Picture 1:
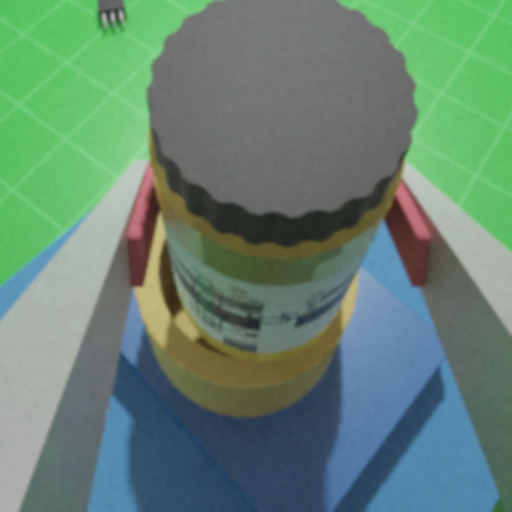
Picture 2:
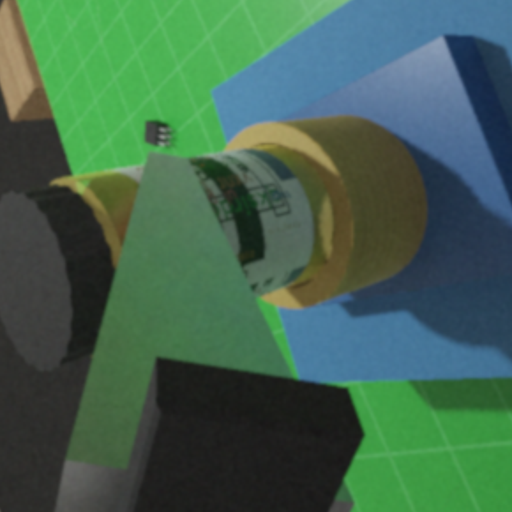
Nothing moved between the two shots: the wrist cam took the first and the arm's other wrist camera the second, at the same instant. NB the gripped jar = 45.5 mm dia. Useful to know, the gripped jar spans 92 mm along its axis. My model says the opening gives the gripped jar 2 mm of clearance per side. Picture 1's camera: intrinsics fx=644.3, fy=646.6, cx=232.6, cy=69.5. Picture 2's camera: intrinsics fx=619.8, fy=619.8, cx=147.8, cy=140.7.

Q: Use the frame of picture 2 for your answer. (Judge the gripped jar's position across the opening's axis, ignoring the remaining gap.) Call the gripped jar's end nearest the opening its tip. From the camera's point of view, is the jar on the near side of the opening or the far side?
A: The near side.
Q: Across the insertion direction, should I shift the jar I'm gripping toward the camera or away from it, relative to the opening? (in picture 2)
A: I should shift it away from the camera.
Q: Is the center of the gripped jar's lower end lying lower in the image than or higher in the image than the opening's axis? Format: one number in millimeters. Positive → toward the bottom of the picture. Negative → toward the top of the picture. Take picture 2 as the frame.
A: -0.6
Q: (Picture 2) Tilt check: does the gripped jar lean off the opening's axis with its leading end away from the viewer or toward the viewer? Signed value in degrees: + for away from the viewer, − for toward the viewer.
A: 2
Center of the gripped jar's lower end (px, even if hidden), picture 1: [259, 274]
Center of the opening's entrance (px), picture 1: [246, 264]
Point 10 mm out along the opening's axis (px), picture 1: [246, 250]
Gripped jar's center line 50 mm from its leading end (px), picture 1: [268, 198]
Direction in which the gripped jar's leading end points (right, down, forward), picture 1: [0.00, 0.58, 0.82]
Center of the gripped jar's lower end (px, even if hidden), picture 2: [279, 212]
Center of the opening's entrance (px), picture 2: [273, 215]
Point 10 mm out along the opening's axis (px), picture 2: [252, 220]
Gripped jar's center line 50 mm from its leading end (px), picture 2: [162, 243]
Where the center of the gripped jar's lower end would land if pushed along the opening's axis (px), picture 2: [283, 211]
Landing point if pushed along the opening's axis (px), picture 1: [259, 276]
